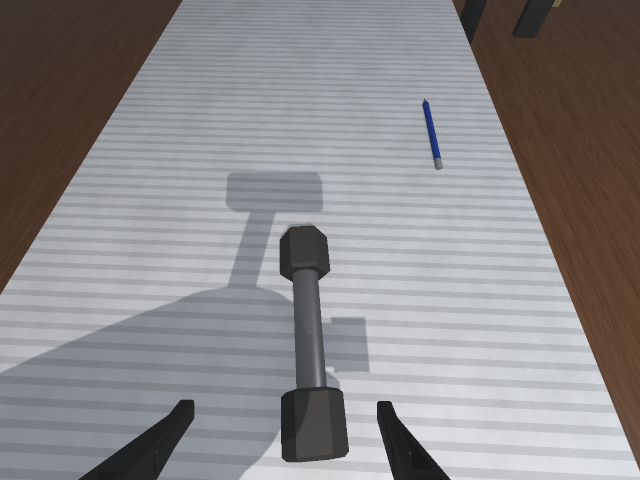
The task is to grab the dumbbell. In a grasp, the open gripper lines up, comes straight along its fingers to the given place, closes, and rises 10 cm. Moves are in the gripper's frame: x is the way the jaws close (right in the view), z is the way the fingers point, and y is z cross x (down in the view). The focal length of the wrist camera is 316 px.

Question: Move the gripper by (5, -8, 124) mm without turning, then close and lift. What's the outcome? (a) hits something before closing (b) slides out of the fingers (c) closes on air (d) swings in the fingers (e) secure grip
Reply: b

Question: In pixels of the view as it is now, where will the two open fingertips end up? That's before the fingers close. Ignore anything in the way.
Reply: (259, 314) and (358, 315)

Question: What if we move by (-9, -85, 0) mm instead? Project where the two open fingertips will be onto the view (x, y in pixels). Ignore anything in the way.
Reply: (170, 226) and (358, 227)

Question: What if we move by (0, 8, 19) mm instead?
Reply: (209, 403) and (370, 404)
